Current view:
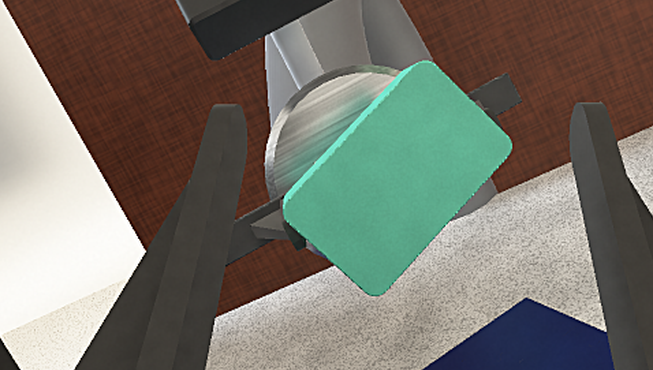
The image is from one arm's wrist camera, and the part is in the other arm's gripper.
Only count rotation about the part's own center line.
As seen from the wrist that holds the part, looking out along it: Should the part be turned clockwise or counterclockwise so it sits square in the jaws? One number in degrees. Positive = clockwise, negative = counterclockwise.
-18.3
